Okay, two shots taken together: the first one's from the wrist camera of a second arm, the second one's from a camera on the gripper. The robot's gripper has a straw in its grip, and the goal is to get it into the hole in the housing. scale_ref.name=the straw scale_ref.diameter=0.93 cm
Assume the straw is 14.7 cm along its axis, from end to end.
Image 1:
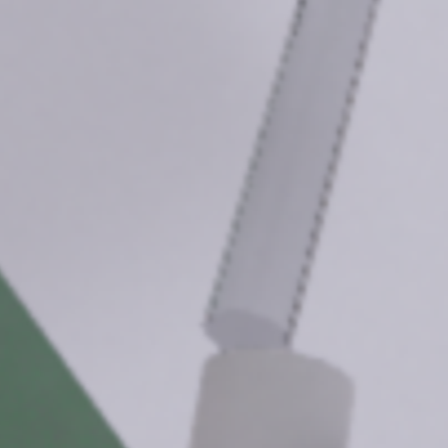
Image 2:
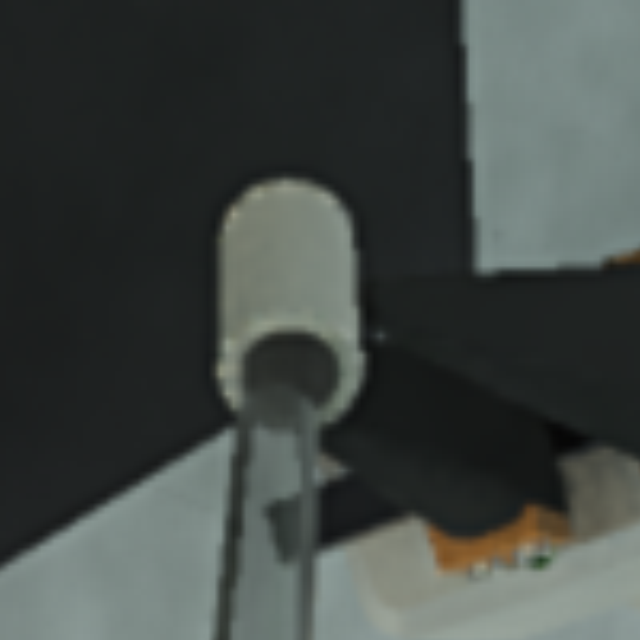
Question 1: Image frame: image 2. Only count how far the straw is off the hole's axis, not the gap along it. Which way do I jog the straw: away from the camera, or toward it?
toward
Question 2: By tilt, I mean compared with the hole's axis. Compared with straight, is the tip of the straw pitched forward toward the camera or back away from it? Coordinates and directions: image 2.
The tip is pitched back away from the camera.
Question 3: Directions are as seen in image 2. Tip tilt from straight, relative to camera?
12° away from the camera.
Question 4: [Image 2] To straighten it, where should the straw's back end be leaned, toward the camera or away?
It should be leaned away from the camera.
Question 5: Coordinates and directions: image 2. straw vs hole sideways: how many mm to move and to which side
1.6 mm, right
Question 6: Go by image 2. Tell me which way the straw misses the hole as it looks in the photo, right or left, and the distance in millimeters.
Left, 1.6 millimeters
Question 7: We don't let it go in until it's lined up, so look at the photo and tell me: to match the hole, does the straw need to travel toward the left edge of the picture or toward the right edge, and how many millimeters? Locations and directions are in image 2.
Toward the right edge, 1.6 mm
